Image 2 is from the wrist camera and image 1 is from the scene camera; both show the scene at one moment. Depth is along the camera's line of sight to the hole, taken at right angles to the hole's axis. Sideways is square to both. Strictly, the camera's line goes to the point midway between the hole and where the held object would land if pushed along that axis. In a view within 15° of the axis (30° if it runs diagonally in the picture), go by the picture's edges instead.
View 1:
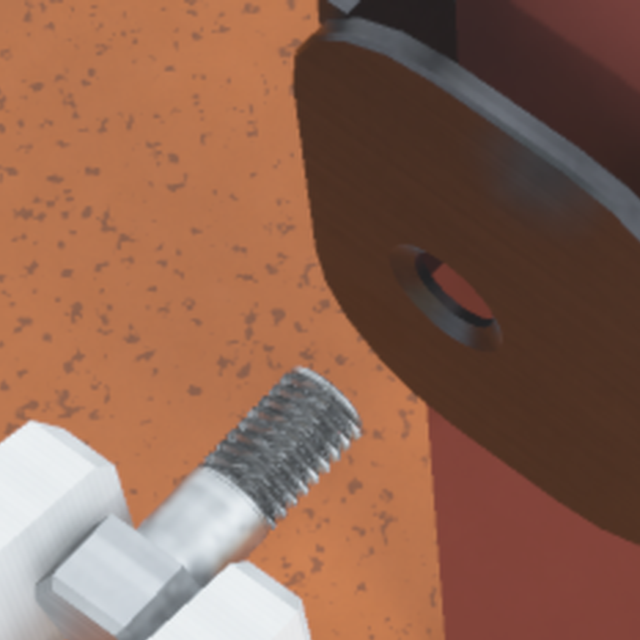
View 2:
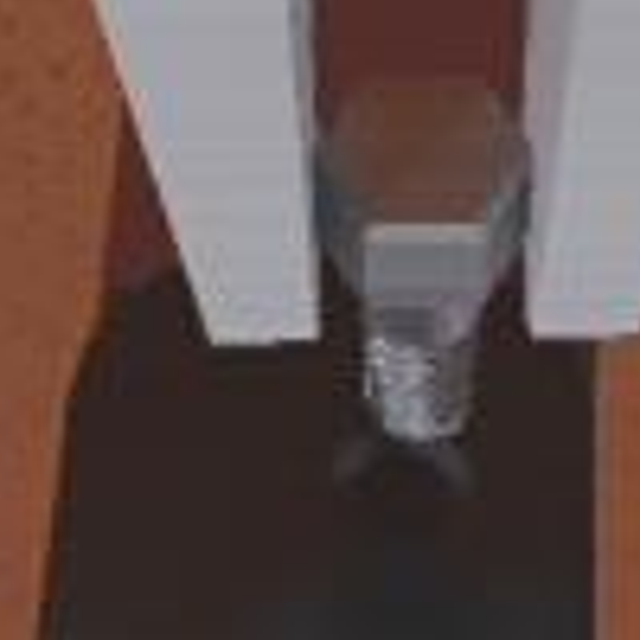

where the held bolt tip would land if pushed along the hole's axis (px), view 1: [431, 289]
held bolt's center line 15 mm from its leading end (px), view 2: [421, 271]
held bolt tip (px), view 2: [420, 395]
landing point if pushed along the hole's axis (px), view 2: [418, 489]
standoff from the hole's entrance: 12.9 mm
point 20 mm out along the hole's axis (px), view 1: [284, 472]
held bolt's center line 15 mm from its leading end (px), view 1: [202, 531]
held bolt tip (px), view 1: [327, 400]
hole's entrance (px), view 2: [399, 489]
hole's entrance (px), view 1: [445, 299]
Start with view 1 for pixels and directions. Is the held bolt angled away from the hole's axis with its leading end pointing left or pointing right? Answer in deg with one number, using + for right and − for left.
0
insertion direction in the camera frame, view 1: [0.61, -0.72, 0.33]
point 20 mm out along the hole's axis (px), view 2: [399, 338]
